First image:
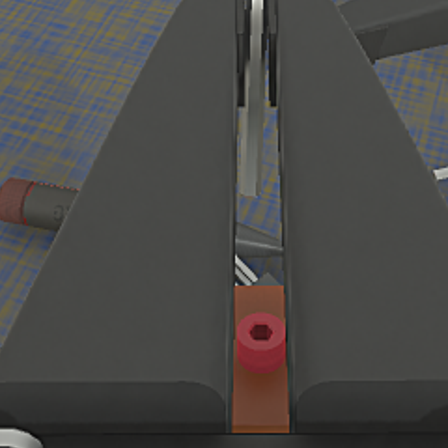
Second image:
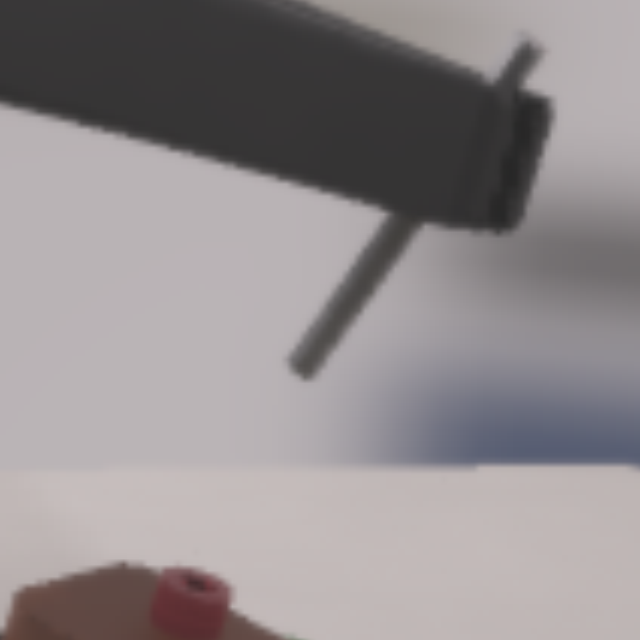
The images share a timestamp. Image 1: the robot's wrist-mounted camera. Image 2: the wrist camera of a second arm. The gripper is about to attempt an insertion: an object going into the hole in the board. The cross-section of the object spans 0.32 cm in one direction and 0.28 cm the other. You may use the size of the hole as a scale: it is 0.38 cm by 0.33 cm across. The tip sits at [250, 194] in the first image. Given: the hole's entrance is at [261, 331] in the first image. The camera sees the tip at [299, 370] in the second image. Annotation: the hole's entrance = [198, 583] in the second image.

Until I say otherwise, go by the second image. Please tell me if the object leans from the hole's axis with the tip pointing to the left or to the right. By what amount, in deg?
Left, 15°
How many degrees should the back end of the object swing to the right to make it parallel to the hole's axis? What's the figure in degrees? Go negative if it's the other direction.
-15
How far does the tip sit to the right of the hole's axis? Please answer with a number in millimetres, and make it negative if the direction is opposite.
3.1
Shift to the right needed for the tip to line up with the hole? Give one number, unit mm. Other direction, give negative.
-3.1
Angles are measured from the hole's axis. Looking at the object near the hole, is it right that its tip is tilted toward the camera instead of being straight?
No
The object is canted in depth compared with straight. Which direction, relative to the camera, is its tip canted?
Away from the camera
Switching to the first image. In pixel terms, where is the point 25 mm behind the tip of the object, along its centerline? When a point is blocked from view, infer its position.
[256, 25]
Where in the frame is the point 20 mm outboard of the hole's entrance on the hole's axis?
[260, 227]
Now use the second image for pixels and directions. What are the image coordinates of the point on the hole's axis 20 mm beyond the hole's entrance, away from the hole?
[256, 398]
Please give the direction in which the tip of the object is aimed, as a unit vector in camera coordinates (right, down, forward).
[-0.56, 0.65, 0.52]
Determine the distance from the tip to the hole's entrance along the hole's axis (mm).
23.9 mm
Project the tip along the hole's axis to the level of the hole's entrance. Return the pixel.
[227, 592]
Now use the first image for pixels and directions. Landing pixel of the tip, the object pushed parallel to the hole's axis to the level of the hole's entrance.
[251, 317]
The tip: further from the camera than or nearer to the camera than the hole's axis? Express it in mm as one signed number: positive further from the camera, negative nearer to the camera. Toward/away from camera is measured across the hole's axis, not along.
2.7
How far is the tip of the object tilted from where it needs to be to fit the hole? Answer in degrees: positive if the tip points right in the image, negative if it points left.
-3°
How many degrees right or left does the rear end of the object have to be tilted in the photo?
3° left.
